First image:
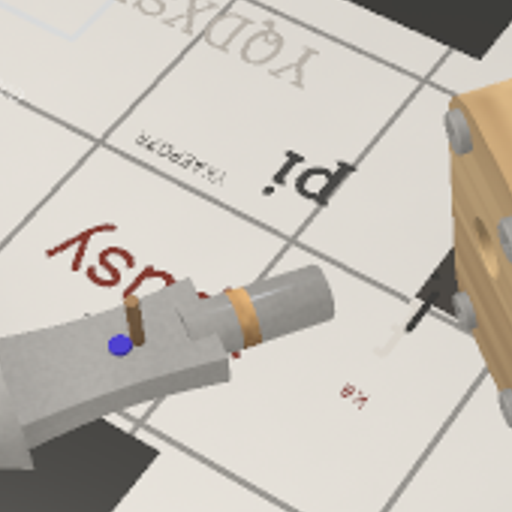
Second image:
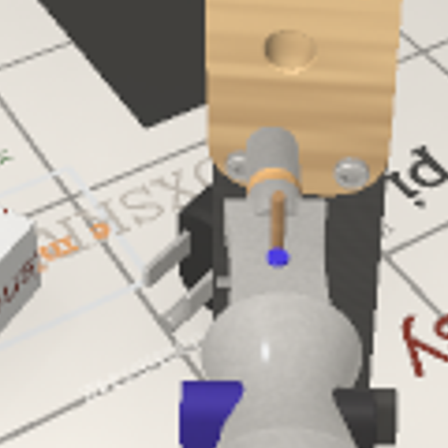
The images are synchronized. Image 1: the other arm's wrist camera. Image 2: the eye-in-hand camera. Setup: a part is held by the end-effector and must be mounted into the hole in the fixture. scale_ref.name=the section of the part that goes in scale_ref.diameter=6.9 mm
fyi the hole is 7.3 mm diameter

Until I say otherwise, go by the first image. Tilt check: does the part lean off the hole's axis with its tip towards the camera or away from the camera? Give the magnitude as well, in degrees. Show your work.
If it were straight, the part would be seen about 84° from end-on
It's seen about 76° from end-on
Its tail end leans 84 - 76 = 8° towards the camera, so its tip points away from the camera
=> 8 deg away
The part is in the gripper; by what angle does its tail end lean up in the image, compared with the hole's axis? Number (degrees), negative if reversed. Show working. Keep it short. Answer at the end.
Tip at (323, 291)
30 mm back along its center line: (75, 372)
If it were straight, that would be at (75, 372)
The difference has a component of 0.1 px up in the image
At about 8.92 px/mm, that's 0.1 / 8.92 = 0.0 mm
Its tail end leans asin(0.0 / 30) = 0° that way
=> 0
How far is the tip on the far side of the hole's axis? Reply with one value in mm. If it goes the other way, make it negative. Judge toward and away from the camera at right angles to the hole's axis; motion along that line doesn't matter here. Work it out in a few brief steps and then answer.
The first image: tip at (323, 291), hole at (486, 248)
The second image: tip at (271, 147), hole at (289, 51)
Let g be the gap along the axis, d the offset away from the first image's camera, and s the offset downward in the first image
s ≈ -1.1 mm
In the first image it looks 19.8 mm out along the axis: 0.98 g + 0.21 d = 19.8
In the second image it looks -1.4 mm across the axis (right is positive): -0.54 d + 0.84 s = -1.4
Solving: g = 20.0 mm, d = 0.9 mm
=> 0.9
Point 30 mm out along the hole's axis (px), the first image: (246, 327)
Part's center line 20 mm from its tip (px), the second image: (276, 247)
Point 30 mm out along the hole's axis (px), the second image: (277, 202)
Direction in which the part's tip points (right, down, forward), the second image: [0.03, -0.41, 0.91]
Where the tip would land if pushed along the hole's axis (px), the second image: (280, 50)
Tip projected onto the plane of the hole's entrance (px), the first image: (482, 239)
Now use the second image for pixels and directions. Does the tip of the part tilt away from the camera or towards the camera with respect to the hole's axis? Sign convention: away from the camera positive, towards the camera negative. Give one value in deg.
7
